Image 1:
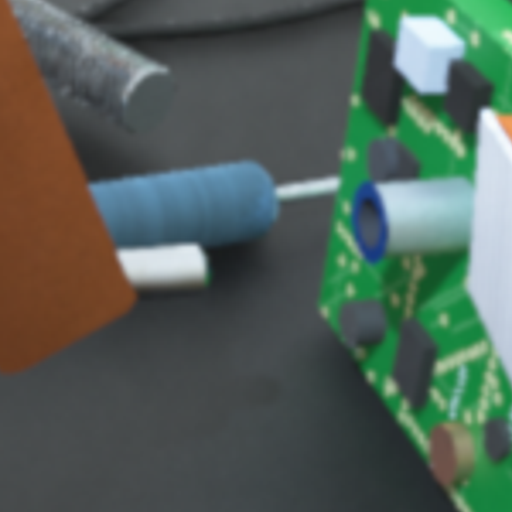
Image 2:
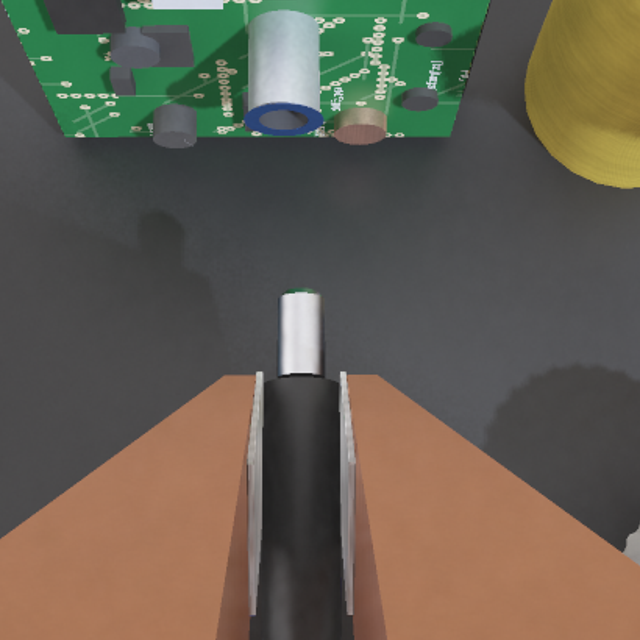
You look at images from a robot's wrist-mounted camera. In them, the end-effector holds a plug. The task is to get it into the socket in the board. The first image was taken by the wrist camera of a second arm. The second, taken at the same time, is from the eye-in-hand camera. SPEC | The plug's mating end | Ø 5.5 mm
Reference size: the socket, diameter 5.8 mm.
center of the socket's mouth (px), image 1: (369, 222)
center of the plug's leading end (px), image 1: (203, 269)
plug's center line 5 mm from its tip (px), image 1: (159, 273)
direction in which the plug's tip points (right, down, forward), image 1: [0.96, -0.04, 0.28]
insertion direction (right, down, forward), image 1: [0.96, -0.04, 0.28]
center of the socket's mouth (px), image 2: (283, 119)
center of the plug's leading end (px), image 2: (301, 292)
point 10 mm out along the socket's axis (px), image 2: (283, 199)
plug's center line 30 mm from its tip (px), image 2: (301, 553)
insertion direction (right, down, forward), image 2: [0.00, -0.97, 0.24]
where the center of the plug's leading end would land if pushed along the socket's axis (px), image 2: (301, 129)
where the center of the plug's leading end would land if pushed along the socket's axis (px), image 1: (373, 253)
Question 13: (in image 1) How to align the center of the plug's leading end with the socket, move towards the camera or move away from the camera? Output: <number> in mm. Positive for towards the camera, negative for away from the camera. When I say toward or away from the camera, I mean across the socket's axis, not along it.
-0.2
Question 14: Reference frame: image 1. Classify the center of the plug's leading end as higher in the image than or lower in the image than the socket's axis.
lower
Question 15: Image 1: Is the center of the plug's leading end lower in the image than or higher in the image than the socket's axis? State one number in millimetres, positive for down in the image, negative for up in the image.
3.5
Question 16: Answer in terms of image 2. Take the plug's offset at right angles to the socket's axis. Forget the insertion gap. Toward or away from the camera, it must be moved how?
Toward the camera
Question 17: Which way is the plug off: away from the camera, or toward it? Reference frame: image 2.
away
